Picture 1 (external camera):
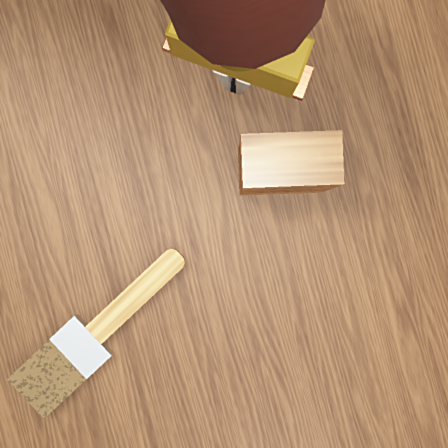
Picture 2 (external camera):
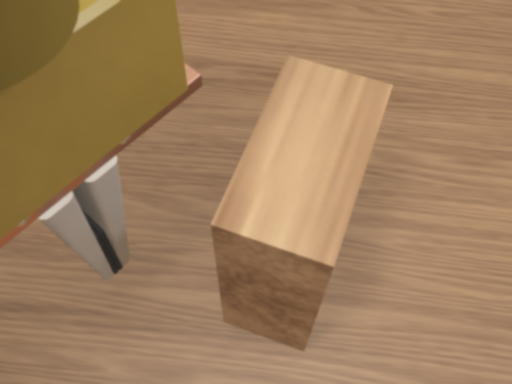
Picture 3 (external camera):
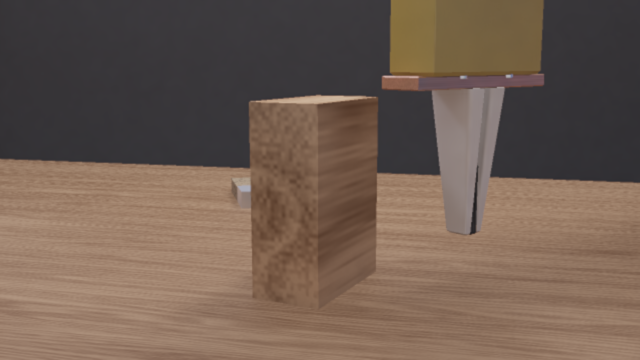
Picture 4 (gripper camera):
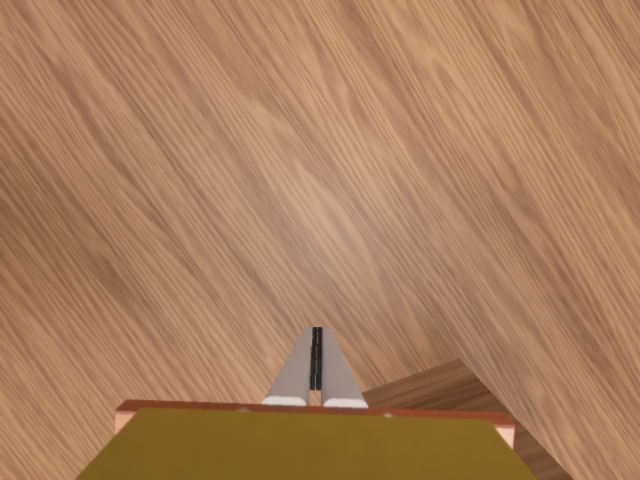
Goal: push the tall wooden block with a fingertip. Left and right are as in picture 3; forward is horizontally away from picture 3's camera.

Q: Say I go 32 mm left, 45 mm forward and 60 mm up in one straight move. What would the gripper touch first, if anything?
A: Nothing
